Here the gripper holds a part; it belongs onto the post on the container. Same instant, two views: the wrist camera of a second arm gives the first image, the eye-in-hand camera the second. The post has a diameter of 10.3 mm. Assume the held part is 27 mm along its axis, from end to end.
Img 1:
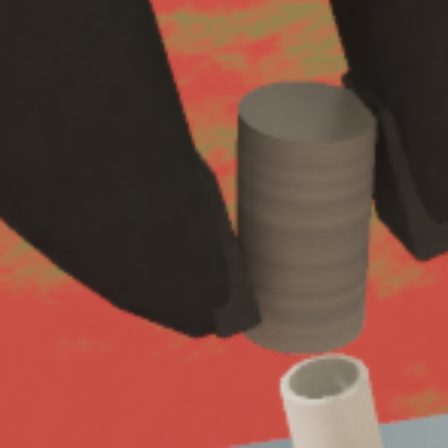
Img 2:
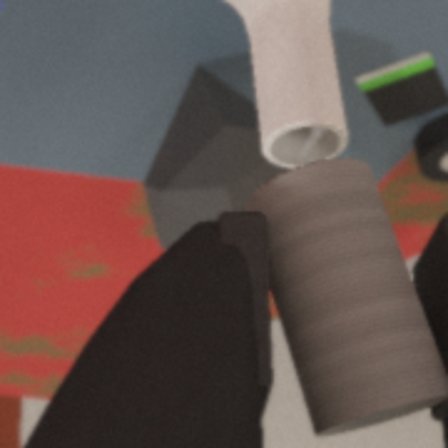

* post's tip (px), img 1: (323, 377)
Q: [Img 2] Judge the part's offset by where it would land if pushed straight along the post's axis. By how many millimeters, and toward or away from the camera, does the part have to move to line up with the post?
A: 2.2 mm away from the camera.
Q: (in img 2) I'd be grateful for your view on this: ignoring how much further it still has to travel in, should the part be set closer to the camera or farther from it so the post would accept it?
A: farther
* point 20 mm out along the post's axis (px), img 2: (326, 298)
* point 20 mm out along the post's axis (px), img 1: (292, 230)
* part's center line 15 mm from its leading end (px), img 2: (348, 310)
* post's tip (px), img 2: (305, 146)
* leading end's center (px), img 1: (299, 320)
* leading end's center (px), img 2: (307, 189)
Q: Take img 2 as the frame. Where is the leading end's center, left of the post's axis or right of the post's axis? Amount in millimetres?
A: 0.4 mm left
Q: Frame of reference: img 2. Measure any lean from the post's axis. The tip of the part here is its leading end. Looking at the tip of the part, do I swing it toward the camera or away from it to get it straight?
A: Away
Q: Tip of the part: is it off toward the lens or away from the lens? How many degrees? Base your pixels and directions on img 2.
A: Toward the lens, 7°
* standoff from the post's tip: 7.2 mm
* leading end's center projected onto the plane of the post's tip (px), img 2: (300, 137)
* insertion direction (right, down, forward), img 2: [-0.06, -0.91, 0.40]
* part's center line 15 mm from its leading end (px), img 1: (304, 207)
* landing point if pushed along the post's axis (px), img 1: (311, 371)
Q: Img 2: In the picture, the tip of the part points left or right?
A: left
